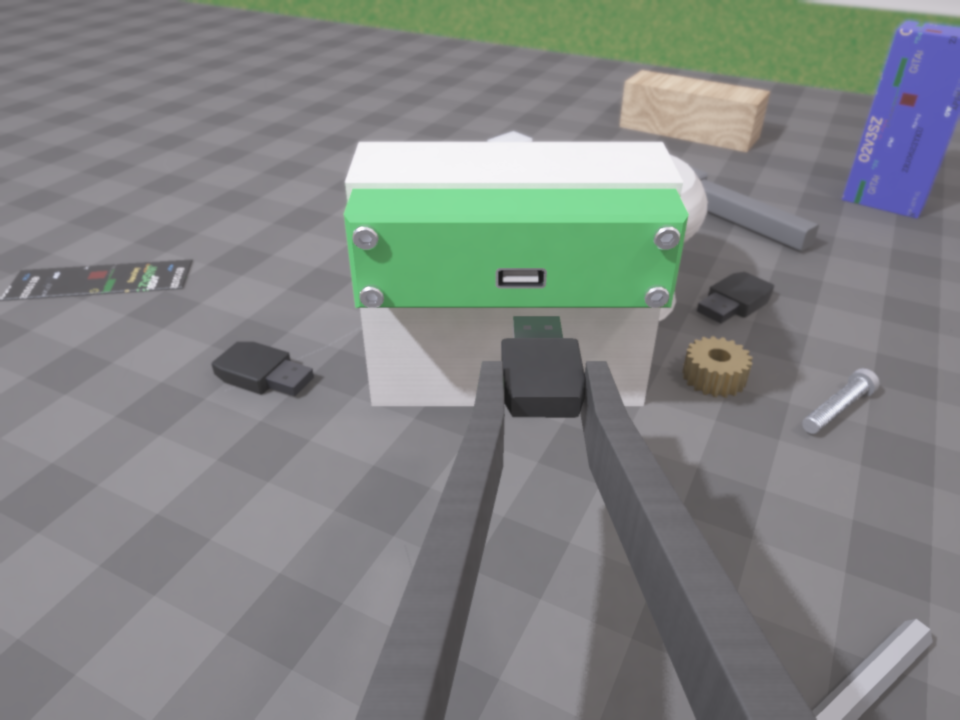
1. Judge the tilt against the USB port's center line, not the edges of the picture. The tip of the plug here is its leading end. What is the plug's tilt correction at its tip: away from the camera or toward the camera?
The tip needs 2° toward the camera.
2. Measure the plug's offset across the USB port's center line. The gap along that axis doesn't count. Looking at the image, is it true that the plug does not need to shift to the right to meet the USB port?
Yes
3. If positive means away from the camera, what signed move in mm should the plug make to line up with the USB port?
-2 mm
